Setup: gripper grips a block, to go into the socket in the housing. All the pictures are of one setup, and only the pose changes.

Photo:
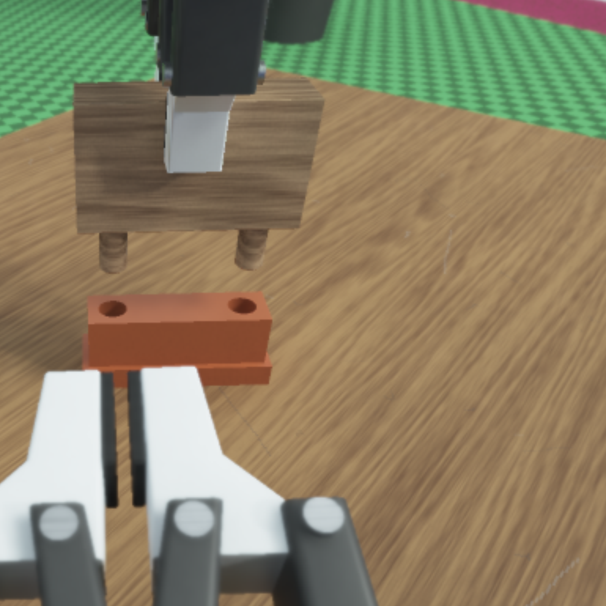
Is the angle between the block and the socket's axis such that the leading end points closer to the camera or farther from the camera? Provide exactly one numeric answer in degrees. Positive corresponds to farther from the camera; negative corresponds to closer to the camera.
0

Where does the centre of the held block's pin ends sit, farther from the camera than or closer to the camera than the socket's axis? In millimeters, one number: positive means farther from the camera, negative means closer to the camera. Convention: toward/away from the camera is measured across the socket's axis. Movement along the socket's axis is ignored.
0.0

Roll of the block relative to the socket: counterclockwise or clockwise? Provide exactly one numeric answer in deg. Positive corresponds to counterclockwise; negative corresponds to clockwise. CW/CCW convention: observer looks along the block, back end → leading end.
0

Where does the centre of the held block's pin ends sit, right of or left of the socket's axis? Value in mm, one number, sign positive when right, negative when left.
0.0

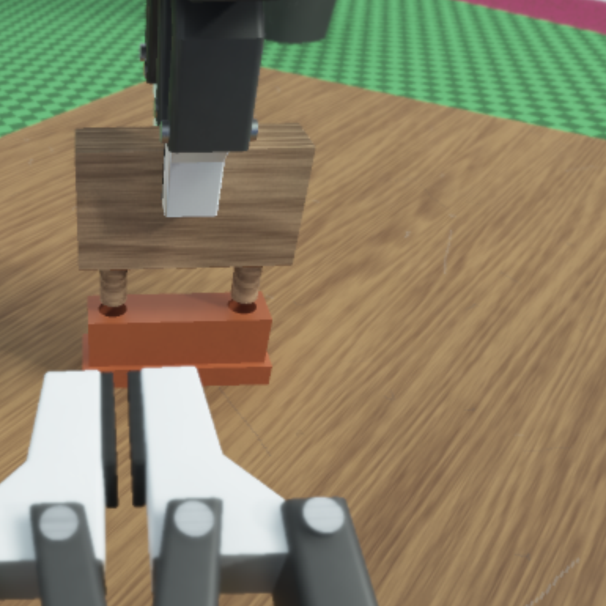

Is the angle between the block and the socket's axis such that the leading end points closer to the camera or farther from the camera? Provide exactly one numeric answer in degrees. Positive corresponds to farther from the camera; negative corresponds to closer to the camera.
0

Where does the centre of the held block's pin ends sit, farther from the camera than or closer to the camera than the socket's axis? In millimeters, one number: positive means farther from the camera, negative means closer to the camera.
0.0

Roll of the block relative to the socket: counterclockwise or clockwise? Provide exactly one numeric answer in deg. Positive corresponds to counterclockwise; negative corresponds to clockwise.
0

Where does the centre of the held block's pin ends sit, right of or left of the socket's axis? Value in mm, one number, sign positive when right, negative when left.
0.1

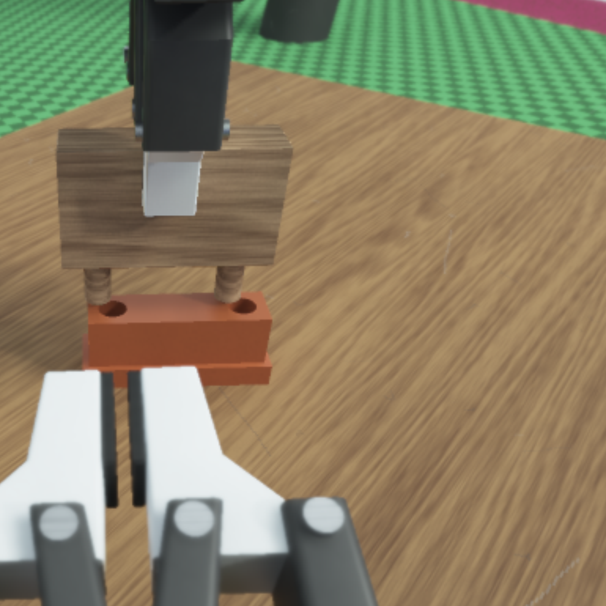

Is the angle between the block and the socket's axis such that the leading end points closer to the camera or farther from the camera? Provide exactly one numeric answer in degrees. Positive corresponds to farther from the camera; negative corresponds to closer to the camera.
0

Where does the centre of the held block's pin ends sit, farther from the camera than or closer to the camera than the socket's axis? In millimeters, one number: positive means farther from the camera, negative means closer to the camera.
1.7

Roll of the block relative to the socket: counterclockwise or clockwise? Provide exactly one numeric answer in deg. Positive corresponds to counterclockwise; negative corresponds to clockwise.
-1

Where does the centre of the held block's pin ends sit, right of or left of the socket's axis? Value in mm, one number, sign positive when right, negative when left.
-4.8

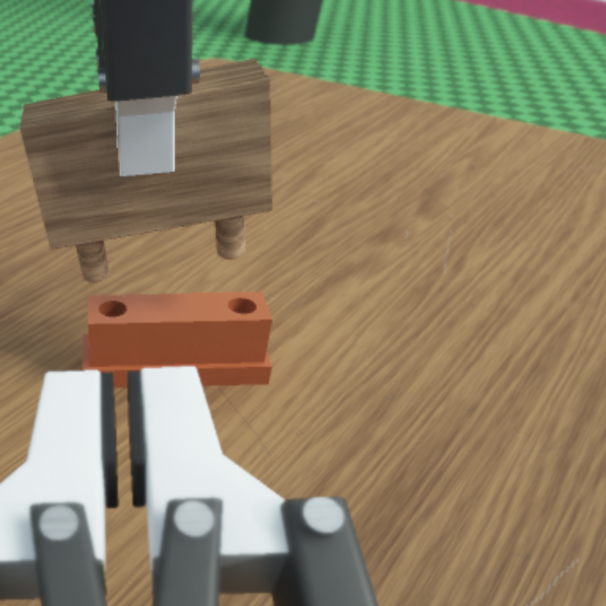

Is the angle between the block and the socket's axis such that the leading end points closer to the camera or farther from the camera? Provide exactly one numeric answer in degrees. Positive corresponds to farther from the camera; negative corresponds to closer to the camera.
1

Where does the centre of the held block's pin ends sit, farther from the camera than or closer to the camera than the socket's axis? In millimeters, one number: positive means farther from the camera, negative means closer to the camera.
-0.8

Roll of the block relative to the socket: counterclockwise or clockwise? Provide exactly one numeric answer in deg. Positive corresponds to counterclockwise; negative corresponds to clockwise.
0

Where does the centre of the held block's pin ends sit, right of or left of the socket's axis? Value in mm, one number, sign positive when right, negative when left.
-5.1

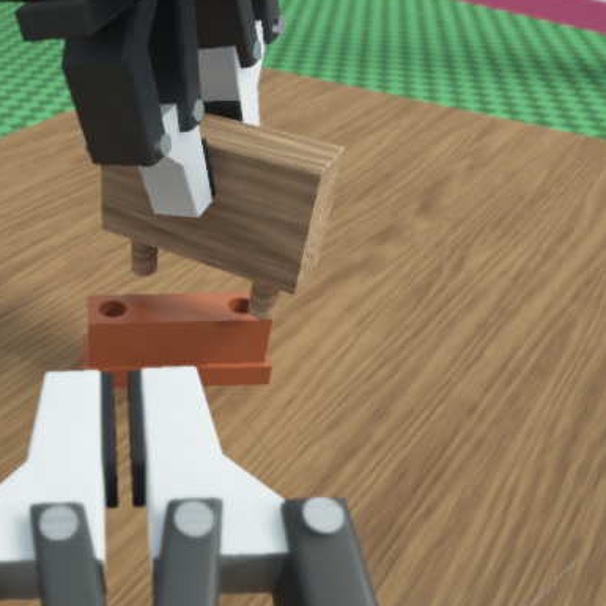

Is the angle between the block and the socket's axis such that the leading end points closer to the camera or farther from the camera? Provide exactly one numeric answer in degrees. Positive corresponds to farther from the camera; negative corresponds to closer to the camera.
4

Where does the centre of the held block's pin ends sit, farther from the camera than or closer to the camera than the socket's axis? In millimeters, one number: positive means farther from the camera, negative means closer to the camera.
1.6

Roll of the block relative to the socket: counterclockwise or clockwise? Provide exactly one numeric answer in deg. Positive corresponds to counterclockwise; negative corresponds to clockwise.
-35

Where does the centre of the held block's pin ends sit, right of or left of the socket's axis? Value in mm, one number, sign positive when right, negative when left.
6.5
